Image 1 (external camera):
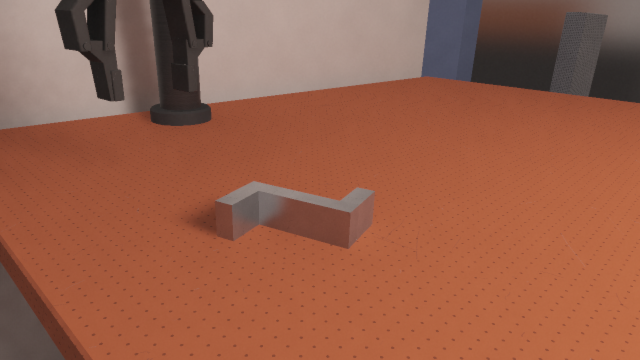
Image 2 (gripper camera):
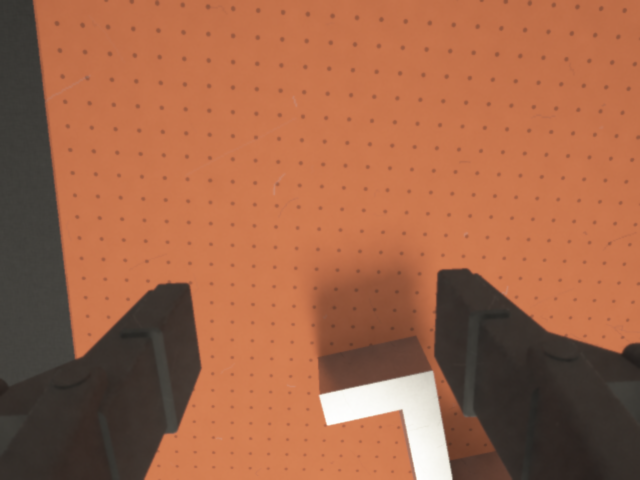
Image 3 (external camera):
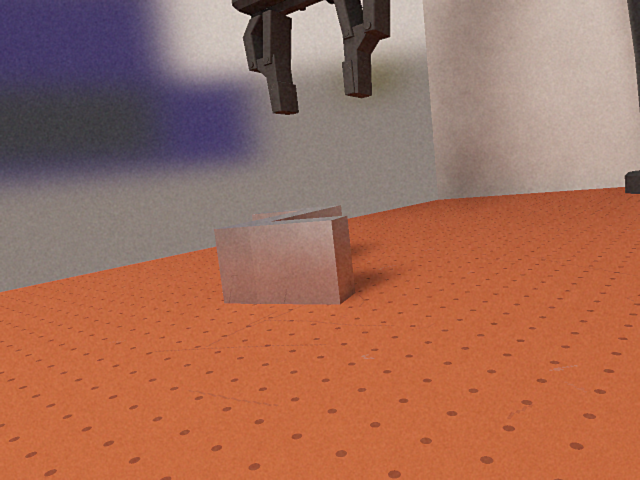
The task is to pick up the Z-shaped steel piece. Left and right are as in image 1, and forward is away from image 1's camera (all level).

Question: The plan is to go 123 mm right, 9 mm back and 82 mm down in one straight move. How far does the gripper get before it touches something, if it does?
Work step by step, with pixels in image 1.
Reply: Path of the gripper's tip: (150, 94) to (310, 204)
Height above the table: 96 mm to 13 mm
After 121 mm, a finger hits the Z-shaped steel piece at (254, 193).
Answer: About 121 mm
